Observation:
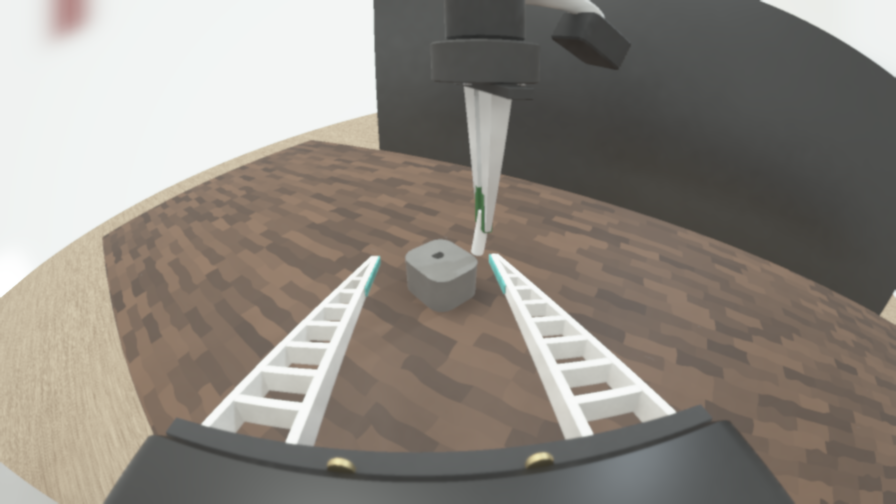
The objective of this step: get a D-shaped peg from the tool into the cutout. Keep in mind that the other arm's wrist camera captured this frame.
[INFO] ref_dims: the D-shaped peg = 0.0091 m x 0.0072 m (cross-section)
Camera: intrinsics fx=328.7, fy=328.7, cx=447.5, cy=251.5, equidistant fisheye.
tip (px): (477, 252)
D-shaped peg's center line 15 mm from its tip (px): (480, 235)
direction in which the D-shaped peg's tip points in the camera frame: [-0.11, 0.81, 0.57]
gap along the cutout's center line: 4 mm
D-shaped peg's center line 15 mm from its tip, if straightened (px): (478, 235)
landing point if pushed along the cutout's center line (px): (477, 255)
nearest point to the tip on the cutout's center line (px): (437, 251)

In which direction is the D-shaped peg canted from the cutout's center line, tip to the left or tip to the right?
left

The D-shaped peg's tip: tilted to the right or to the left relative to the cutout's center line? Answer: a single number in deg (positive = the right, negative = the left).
-6

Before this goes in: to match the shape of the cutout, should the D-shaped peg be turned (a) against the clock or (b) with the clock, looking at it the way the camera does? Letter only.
a

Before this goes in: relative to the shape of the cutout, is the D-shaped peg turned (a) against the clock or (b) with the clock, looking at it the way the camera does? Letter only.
b

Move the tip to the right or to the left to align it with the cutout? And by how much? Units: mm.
left, 30 mm

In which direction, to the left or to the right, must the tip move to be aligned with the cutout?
left
